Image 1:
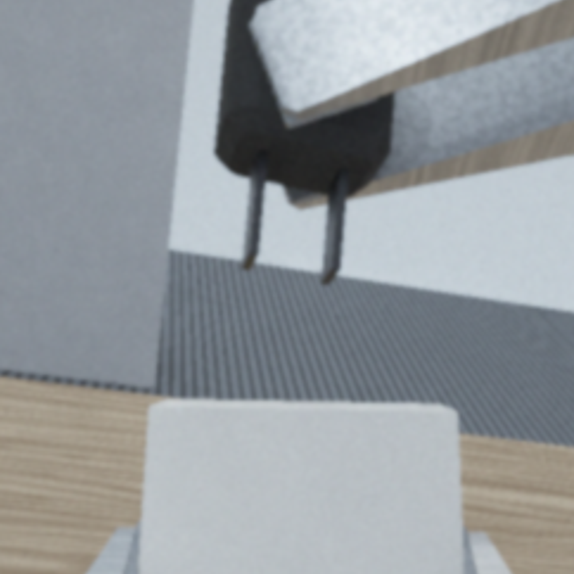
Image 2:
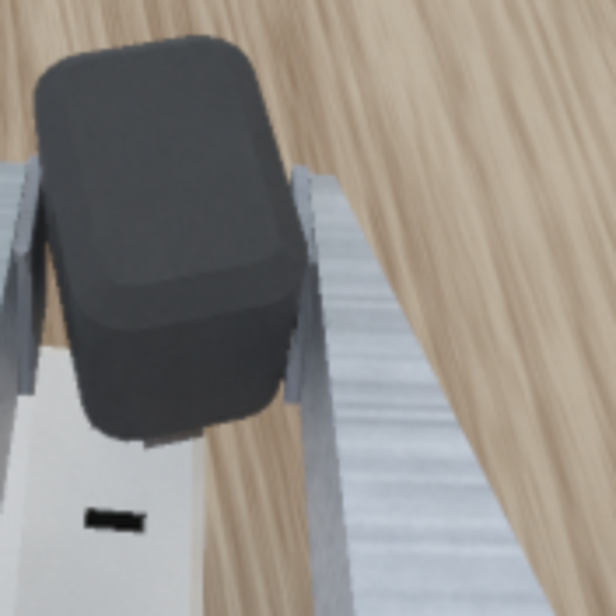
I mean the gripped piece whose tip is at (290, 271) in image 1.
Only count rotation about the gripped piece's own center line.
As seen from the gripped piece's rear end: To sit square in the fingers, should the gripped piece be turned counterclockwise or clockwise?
clockwise
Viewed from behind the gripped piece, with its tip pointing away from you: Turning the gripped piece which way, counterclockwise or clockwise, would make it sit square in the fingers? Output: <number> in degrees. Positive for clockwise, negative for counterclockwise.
14
